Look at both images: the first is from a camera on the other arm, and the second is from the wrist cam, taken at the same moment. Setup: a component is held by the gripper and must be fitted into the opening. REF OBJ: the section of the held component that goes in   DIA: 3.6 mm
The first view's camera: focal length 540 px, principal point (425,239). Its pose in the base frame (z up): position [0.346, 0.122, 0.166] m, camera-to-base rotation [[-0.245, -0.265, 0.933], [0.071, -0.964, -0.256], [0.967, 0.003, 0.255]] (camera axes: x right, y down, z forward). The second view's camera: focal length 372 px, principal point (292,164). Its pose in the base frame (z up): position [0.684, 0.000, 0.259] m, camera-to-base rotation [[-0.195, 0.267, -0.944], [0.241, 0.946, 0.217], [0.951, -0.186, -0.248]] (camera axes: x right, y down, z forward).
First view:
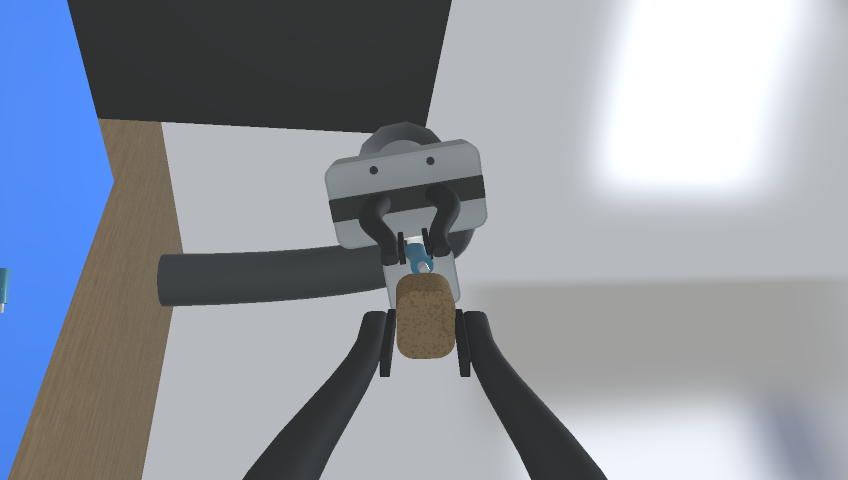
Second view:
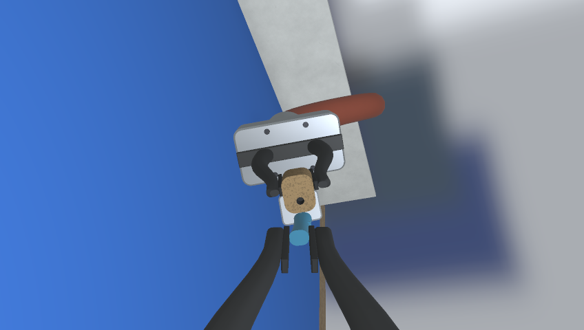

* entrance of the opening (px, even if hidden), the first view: (423,292)
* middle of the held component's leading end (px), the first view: (424,270)
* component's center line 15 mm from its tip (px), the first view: (418,259)
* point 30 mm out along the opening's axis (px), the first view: (419,264)
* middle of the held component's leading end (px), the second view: (303,215)
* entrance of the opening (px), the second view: (300,201)
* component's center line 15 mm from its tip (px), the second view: (301,227)
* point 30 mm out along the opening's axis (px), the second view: (300,221)
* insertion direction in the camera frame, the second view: [0.01, -0.23, 0.97]
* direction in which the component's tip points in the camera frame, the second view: [0.10, -0.22, 0.97]
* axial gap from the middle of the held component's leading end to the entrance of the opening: 21.1 mm
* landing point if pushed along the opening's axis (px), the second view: (303,201)
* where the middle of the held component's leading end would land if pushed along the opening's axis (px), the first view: (428,292)
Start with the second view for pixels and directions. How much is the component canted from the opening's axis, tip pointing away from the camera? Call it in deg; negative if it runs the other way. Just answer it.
0
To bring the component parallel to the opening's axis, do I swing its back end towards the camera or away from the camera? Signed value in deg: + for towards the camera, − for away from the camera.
0
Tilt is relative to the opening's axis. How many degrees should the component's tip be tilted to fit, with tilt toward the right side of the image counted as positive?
-5°
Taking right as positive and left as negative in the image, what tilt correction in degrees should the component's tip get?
-5°
